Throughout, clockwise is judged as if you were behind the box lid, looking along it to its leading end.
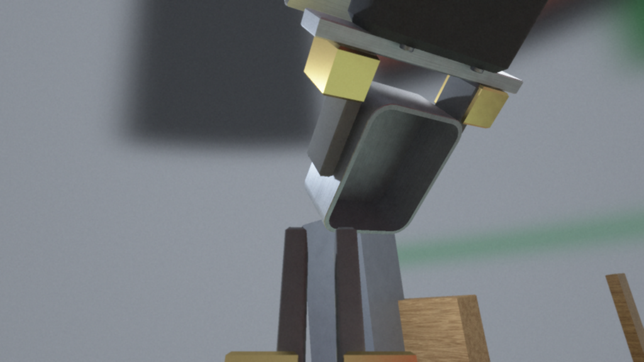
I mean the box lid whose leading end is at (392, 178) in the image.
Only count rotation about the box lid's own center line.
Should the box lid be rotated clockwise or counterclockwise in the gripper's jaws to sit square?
Clockwise

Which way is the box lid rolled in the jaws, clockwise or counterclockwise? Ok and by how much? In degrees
Counterclockwise, 2°
